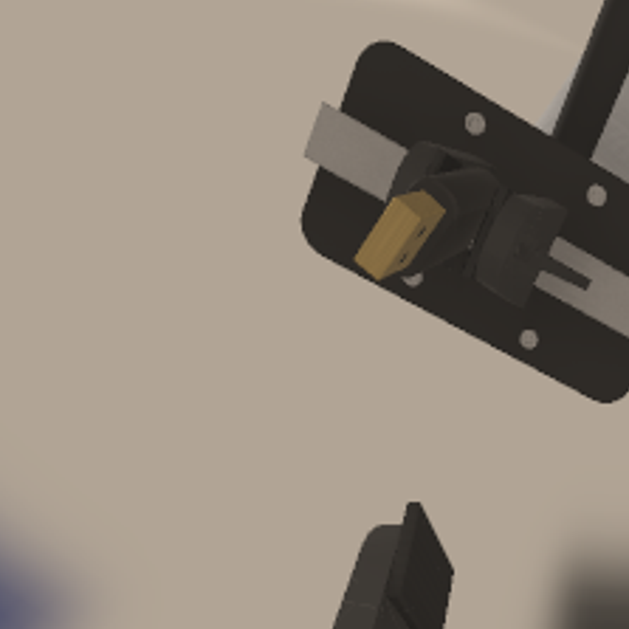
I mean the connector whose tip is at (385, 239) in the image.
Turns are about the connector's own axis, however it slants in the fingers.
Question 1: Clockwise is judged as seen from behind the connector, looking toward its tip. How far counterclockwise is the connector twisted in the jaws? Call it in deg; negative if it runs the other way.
14
